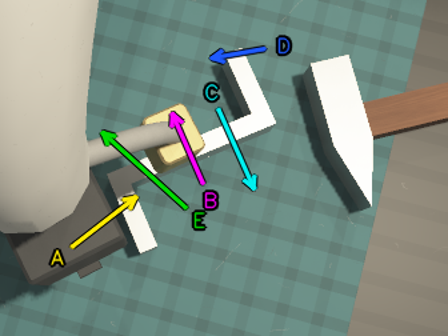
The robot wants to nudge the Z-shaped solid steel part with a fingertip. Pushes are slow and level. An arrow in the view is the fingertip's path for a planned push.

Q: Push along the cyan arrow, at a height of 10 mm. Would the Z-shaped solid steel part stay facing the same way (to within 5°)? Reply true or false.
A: false
